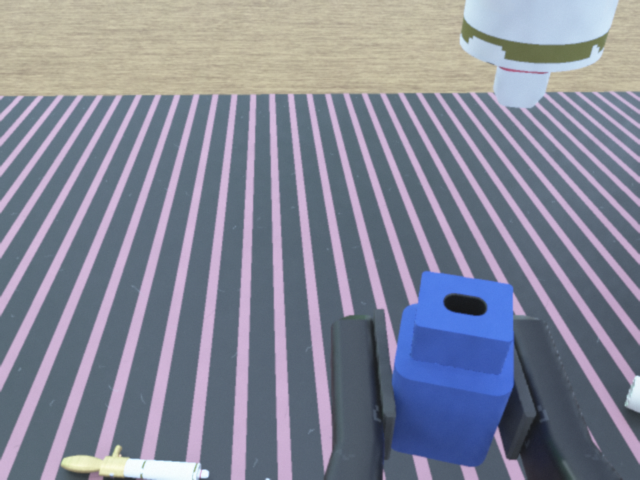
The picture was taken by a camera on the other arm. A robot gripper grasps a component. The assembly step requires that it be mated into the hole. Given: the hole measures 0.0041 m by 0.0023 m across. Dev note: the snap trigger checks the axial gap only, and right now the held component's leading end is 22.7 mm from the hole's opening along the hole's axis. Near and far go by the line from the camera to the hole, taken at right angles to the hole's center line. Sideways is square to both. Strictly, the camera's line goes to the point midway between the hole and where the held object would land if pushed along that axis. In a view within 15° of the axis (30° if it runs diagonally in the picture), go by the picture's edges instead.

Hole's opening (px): [465, 304]
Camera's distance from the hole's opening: 6.0 cm
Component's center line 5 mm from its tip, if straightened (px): [532, 36]
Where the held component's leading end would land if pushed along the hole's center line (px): [466, 304]

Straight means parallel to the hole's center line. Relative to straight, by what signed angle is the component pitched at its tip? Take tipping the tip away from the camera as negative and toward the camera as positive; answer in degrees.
-2.7°

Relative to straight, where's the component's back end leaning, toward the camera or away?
It's leaning toward the camera.

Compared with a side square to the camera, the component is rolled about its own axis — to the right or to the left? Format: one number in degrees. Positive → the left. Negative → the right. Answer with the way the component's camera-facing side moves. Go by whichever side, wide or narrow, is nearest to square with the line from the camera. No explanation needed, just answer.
-6.6
